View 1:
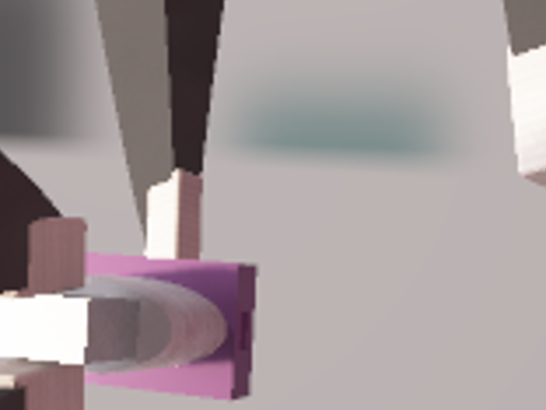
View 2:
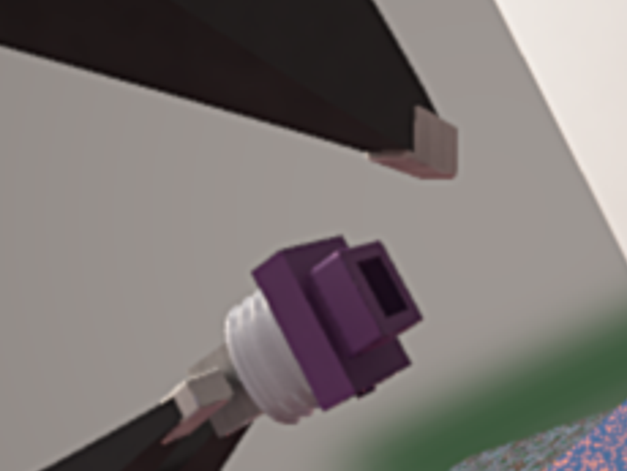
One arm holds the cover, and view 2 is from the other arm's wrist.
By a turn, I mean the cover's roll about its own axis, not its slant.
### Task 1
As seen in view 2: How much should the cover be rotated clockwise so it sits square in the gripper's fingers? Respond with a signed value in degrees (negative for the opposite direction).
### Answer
2
